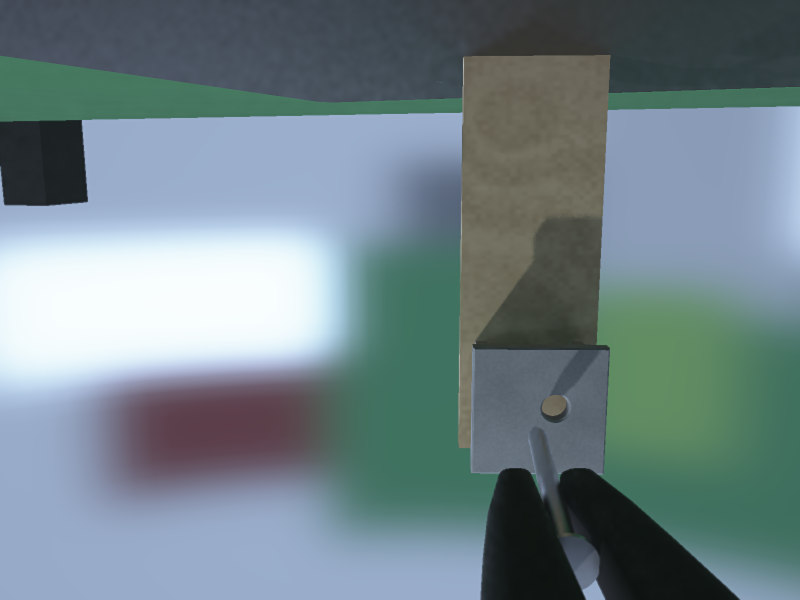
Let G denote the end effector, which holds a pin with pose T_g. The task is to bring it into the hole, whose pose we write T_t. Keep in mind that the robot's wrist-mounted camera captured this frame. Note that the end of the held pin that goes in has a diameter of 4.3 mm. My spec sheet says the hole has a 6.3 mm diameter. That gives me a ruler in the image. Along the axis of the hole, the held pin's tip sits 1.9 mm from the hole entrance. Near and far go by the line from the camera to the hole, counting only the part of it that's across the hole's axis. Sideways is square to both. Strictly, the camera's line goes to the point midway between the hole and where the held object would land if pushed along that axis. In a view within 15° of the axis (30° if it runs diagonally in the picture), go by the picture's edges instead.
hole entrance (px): (555, 408)
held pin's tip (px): (535, 427)
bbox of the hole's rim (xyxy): [542, 395, 569, 420]
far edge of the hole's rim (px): (561, 419)
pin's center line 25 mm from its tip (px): (545, 469)
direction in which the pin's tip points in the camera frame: [0.10, -0.18, 0.98]
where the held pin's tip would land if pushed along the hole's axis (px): (533, 424)
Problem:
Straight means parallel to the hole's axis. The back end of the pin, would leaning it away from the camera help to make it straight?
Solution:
Yes
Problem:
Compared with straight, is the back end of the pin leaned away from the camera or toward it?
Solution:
Toward the camera
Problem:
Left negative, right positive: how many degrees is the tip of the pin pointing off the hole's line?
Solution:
3°
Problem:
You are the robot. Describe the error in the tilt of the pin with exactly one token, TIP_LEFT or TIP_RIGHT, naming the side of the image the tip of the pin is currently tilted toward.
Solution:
TIP_RIGHT
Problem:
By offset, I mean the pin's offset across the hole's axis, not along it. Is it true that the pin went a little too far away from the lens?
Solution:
Yes
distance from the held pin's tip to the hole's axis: 6 mm
